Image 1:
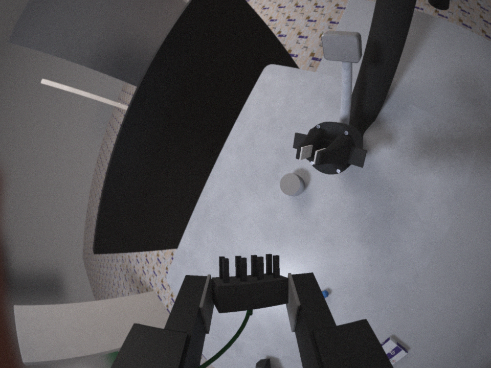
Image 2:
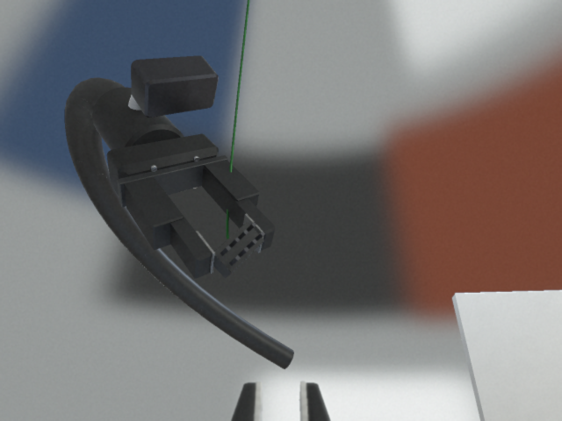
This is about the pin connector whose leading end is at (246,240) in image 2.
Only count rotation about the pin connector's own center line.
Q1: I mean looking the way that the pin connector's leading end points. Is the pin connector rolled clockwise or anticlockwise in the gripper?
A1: Clockwise
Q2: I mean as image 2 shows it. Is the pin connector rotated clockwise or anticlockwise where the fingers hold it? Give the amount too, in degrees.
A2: 19° anticlockwise
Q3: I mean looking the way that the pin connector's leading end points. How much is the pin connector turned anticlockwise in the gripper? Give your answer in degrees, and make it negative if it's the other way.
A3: -19
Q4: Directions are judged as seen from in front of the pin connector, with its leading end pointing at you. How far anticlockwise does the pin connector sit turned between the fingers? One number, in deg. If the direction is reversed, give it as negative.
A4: +19
